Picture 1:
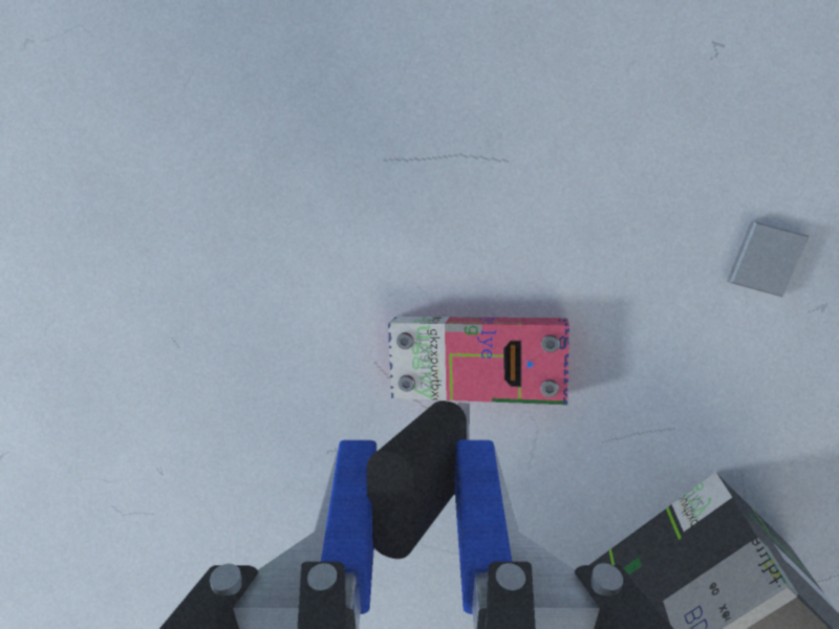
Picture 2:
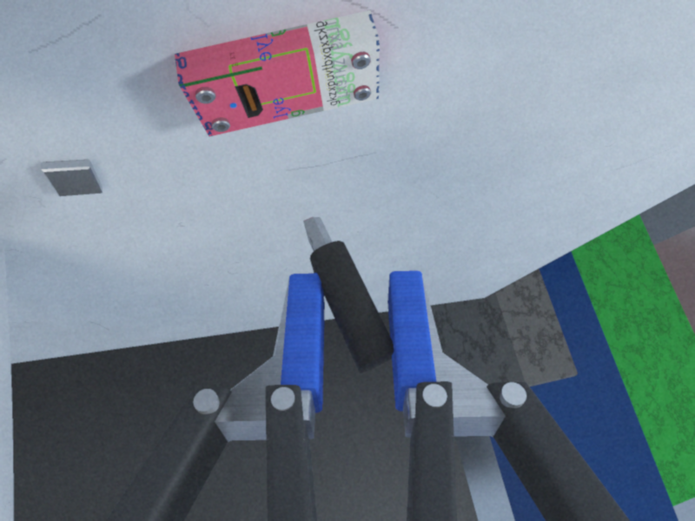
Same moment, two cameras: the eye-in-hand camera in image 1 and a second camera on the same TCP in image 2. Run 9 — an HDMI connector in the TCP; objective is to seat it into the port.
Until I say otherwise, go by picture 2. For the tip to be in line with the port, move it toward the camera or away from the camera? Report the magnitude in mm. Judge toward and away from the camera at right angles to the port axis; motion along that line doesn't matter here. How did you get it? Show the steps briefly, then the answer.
Picture 2: tip at (313, 227), port at (250, 101)
Picture 1: tip at (460, 429), port at (512, 363)
Let g be the gap along the axis, d the offset away from picture 2's camera, and s the offset to the right in picture 2
s ≈ 10.2 mm
In picture 2 it looks 32.8 mm out along the axis: 0.78 g + 0.63 d - 0.03 s = 32.8
In picture 1 it looks 17.2 mm out along the axis: 0.29 g - 0.96 d + 0.04 s = 17.2
Solving: g = 45.5 mm, d = -3.8 mm
=> 3.8 mm away

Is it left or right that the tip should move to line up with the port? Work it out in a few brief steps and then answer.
Tip at (313, 227), port at (250, 101)
Gap along the axis ≈ 45.5 mm
Pushed straight in, it lands at (283, 86)
Its miss has a component of 34.9 px right
Scale that way ≈ 3.43 px/mm
Offset = 34.9 / 3.43 = 10.2 mm
=> Left

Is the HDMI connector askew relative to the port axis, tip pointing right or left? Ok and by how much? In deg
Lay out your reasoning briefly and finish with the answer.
Tip at (313, 227)
30 mm back along its center line: (363, 331)
If it were straight, that would be at (337, 340)
The difference has a component of 26.4 px right
At about 4.15 px/mm, that's 26.4 / 4.15 = 6.4 mm
Its tail end leans asin(6.4 / 30) = 12° that way, so its tip points left
=> 12 degrees left
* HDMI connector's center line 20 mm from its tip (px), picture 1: (428, 464)
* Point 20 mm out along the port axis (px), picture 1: (509, 384)
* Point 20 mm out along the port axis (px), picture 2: (261, 158)
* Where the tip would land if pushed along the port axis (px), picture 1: (478, 372)

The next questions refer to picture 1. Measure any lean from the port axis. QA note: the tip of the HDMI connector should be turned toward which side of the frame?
Left
